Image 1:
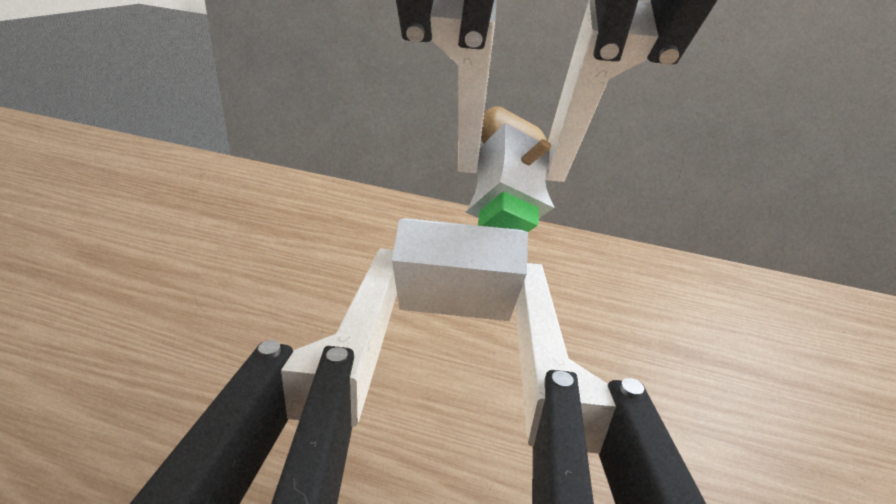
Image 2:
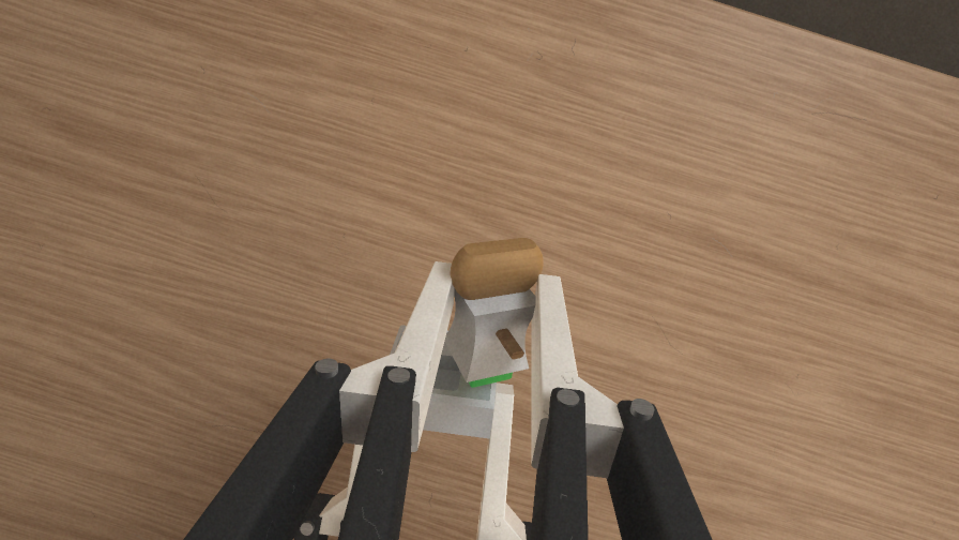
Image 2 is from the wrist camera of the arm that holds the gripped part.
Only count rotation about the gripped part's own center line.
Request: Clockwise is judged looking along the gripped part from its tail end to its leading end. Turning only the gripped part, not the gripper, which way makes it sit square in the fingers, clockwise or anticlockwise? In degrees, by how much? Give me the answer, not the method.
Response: clockwise, 28 degrees

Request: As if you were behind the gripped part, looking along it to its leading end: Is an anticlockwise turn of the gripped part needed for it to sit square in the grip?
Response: no

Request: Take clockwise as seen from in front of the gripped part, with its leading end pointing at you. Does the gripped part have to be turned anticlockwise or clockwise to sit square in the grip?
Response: anticlockwise

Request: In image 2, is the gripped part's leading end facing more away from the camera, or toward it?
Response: away
